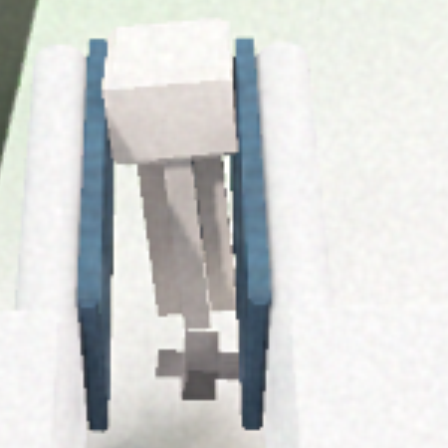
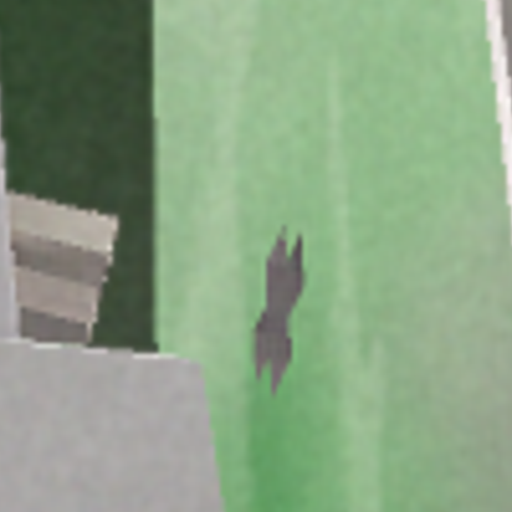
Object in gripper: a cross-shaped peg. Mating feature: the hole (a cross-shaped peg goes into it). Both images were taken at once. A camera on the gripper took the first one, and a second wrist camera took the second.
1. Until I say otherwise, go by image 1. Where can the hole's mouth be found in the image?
(200,364)
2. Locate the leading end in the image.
(197,305)
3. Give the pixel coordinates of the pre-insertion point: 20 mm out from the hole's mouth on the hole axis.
(195,230)
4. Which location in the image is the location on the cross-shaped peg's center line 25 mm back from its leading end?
(170,83)
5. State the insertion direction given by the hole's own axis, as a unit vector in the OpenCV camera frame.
[0.03, 0.73, 0.68]
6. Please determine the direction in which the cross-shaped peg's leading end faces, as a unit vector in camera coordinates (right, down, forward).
[0.10, 0.86, 0.50]
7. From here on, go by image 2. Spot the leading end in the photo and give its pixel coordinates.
(101,287)
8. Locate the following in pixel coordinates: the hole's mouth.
(278,309)
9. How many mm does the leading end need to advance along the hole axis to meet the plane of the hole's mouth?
9.6 mm
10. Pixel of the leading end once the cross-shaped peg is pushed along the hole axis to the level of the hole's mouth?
(278,313)
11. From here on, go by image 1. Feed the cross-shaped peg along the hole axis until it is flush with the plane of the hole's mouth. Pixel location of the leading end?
(200,367)
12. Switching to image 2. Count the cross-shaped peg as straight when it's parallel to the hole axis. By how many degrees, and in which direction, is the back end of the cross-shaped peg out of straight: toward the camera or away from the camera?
11°, away from the camera
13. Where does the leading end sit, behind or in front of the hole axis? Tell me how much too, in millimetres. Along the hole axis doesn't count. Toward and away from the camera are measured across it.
in front, 0.2 mm
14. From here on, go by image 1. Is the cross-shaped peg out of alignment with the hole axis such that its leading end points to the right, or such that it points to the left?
right
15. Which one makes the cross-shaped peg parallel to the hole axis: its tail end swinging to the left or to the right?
right
